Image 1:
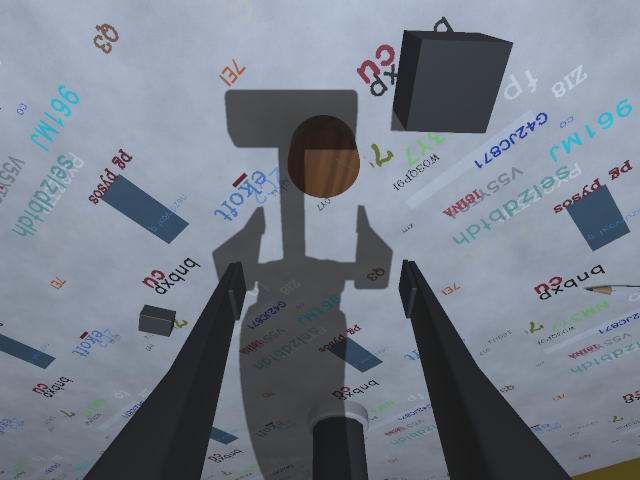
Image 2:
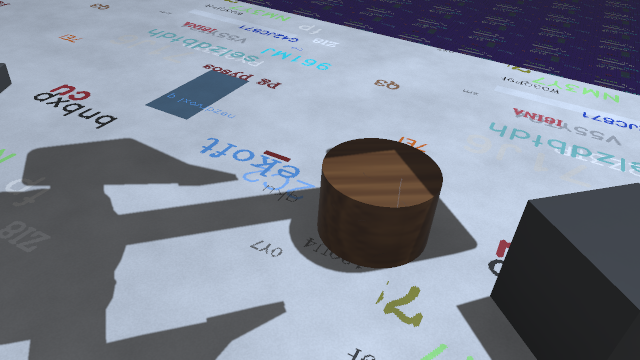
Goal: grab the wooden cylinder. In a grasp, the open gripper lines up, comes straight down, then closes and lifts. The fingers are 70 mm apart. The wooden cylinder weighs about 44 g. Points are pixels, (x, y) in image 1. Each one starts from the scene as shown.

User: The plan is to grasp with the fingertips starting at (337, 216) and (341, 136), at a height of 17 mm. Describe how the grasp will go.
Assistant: A finger hits the wooden cylinder on the way in.

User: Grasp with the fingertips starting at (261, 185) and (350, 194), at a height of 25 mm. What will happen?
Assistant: A finger catches its edge, and pushes it aside.

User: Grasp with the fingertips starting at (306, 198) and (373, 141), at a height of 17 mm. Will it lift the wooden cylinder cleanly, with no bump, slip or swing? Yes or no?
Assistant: Yes

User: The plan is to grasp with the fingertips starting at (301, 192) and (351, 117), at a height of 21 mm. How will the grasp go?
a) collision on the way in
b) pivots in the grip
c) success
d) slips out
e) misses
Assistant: c

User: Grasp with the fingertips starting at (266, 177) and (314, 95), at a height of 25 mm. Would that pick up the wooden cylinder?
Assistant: No

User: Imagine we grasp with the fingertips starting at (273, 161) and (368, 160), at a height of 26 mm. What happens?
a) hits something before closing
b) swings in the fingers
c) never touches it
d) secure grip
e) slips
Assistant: d

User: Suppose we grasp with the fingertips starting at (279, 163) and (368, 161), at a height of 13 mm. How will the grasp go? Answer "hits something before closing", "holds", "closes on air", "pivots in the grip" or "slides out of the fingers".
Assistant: holds

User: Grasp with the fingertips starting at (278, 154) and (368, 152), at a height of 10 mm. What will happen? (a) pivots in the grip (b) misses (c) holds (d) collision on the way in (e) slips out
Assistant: c
